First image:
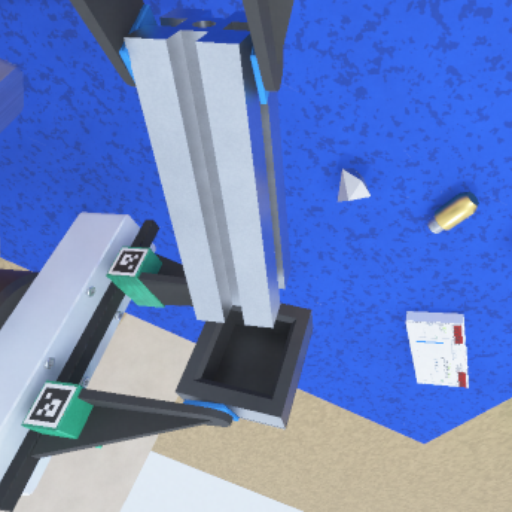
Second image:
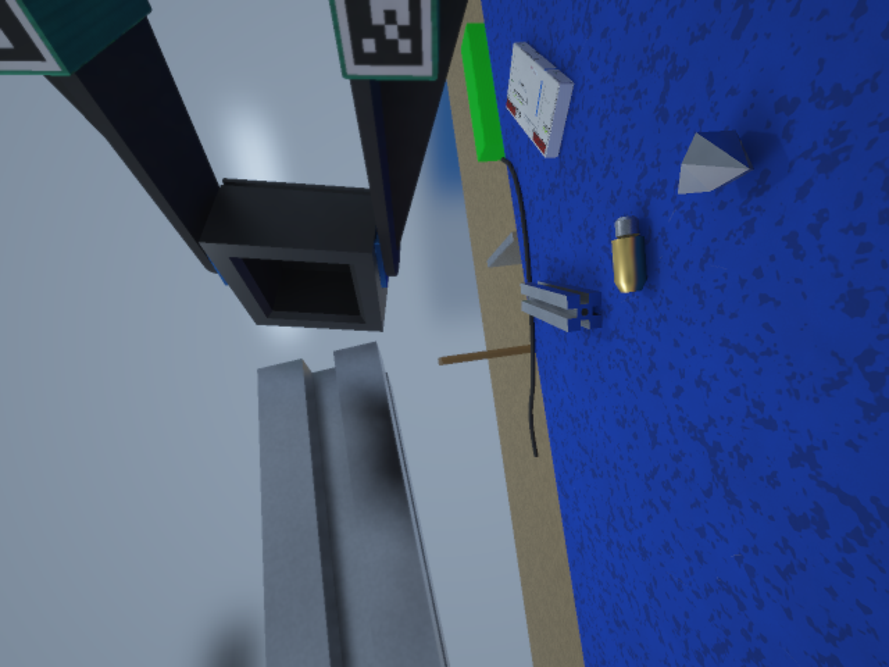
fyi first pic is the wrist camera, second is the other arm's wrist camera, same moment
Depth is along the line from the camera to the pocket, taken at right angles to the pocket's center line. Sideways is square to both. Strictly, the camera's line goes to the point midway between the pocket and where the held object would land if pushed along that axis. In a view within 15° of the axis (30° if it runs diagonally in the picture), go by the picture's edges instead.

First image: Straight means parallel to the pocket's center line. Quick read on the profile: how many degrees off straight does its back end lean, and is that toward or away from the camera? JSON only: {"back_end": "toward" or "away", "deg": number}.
{"back_end": "away", "deg": 15}
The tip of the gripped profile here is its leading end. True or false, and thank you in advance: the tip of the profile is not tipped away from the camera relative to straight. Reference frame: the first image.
True
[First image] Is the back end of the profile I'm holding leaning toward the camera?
No.
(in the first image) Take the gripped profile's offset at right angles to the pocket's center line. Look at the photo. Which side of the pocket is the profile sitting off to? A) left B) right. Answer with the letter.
B
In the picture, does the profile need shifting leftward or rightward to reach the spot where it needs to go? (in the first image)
It needs shifting leftward.
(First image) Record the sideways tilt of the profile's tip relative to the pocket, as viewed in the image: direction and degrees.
Left, 7°
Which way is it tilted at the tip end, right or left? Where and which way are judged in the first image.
left
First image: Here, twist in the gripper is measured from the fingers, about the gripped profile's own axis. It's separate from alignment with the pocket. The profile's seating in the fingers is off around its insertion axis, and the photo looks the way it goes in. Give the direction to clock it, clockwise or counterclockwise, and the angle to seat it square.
counterclockwise, 5°
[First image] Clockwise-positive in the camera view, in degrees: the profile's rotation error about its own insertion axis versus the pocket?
-5°
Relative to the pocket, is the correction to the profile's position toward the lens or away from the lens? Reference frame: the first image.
Toward the lens
